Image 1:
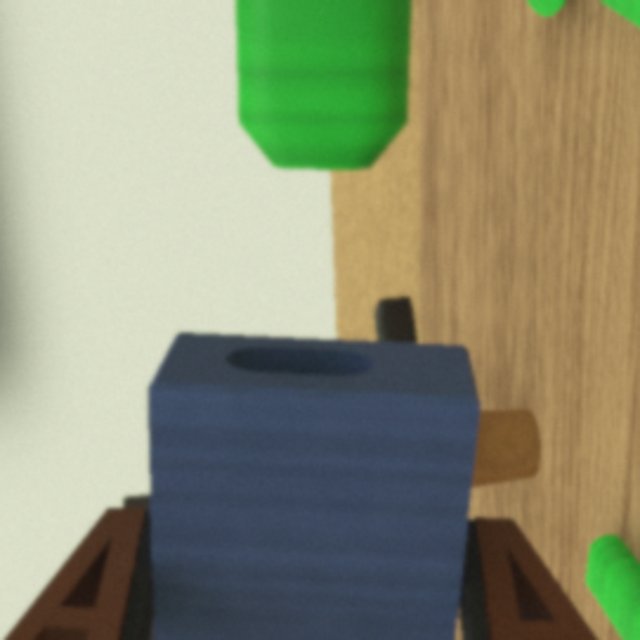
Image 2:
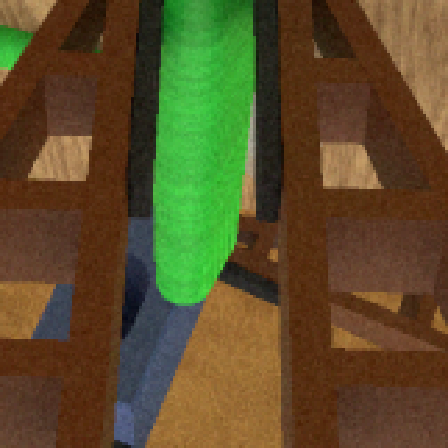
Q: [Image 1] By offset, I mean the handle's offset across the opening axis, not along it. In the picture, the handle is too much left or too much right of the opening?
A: Too much right
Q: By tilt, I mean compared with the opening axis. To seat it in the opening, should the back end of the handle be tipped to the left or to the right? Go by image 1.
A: right
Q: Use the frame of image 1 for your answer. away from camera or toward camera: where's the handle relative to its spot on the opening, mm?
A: toward camera, 13.7 mm
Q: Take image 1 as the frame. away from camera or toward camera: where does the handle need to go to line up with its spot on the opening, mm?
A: away from camera, 13.7 mm
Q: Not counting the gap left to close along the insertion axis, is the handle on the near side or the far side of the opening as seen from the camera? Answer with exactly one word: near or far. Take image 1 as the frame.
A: near
